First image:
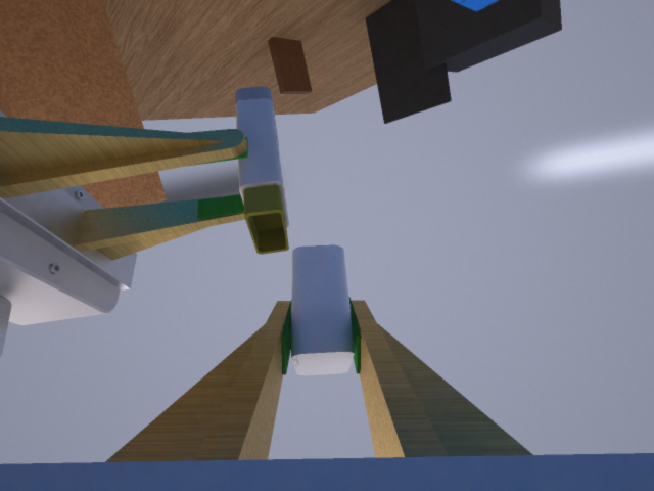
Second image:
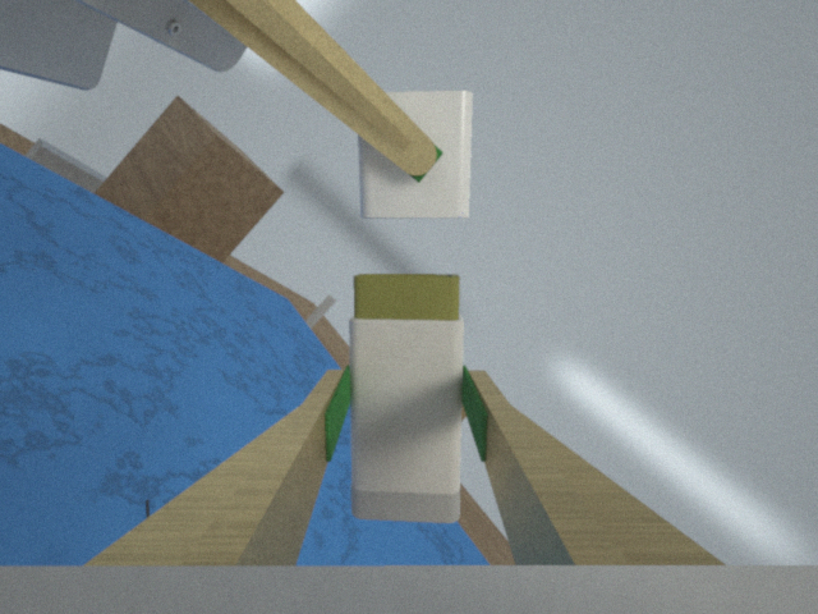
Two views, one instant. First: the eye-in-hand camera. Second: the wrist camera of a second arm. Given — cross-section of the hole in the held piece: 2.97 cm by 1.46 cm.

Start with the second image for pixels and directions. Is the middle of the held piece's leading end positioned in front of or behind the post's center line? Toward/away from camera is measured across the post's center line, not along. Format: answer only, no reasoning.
behind
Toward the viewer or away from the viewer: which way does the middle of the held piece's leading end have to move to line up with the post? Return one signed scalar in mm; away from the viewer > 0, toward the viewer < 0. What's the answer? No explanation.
-16
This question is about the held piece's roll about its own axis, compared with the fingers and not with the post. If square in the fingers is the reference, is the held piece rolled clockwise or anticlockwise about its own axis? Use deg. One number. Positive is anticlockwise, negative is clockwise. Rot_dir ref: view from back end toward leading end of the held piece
0
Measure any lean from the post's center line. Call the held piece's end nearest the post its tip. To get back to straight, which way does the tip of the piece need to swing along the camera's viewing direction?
Toward the camera
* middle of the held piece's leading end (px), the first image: (318, 268)
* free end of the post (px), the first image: (268, 233)
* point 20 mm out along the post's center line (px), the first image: (273, 281)
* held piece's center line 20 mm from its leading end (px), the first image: (320, 322)
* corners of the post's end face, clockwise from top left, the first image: (243, 213), (282, 208), (289, 250), (257, 254)
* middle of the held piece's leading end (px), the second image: (415, 217)
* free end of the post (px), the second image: (407, 275)
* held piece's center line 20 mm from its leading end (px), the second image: (414, 149)
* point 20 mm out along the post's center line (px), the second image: (407, 201)
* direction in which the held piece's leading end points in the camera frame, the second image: [0.01, 0.97, 0.25]
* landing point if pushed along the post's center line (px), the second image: (414, 272)
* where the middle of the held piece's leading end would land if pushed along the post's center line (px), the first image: (311, 229)
